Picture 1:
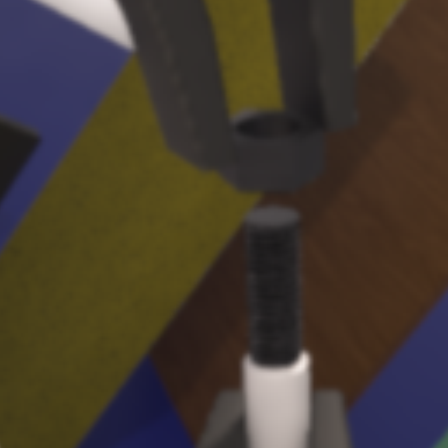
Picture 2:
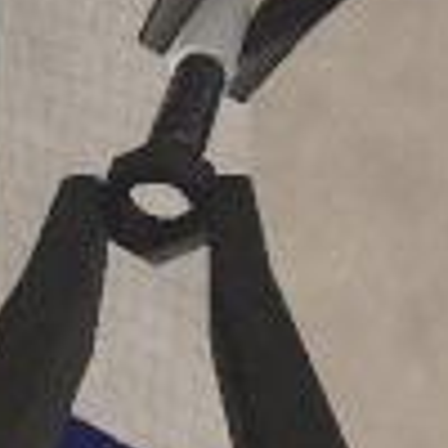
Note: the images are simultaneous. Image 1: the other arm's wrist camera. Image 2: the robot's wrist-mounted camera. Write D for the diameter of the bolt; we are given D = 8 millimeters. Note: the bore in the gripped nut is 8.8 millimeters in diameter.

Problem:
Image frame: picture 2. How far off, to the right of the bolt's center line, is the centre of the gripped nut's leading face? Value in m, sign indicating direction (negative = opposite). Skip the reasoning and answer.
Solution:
0.0001
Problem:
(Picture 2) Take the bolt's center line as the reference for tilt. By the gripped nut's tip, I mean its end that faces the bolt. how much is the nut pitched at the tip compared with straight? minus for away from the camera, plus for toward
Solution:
-7°
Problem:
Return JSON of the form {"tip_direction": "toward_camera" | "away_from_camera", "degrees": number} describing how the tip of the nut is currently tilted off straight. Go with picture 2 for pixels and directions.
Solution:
{"tip_direction": "away_from_camera", "degrees": 7}
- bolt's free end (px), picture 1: (271, 215)
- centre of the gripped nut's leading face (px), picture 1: (269, 173)
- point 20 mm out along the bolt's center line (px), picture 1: (267, 70)
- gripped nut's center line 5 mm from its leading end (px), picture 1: (268, 139)
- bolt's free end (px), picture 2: (171, 160)
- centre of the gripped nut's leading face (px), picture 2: (163, 186)
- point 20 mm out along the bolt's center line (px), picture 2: (138, 256)
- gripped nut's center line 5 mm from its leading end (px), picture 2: (158, 207)
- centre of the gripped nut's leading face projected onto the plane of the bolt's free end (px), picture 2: (172, 159)
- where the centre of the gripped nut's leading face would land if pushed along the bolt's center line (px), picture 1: (270, 215)
